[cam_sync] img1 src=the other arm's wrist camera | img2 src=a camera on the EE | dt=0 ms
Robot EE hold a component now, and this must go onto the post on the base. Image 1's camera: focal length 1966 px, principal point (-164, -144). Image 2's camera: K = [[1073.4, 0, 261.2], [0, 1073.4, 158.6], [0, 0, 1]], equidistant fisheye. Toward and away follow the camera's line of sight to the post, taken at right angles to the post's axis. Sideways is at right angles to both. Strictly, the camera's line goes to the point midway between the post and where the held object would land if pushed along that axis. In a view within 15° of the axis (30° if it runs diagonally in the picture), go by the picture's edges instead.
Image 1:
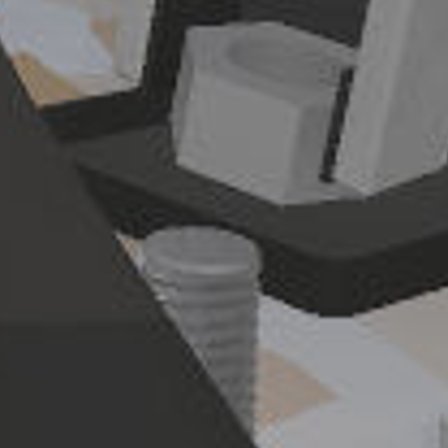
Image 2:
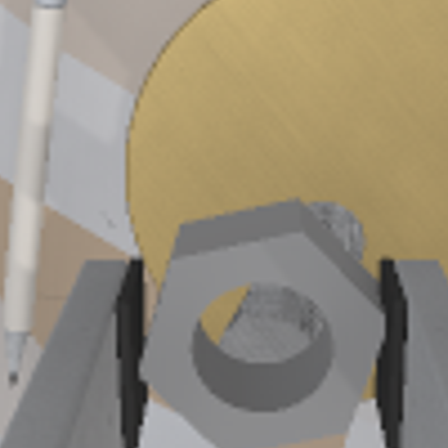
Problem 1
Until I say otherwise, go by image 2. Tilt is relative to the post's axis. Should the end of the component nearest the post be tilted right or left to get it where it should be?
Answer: right
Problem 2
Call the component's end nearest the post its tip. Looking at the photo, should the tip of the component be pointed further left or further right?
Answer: It should be pointed further right.
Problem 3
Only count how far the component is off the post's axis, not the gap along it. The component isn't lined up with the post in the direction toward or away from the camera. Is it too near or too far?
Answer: Too near
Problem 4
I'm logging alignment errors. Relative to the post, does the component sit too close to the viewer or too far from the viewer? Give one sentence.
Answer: It sits too close to the viewer.
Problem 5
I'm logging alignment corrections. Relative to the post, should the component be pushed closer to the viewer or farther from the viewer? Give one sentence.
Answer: It should be pushed farther from the viewer.
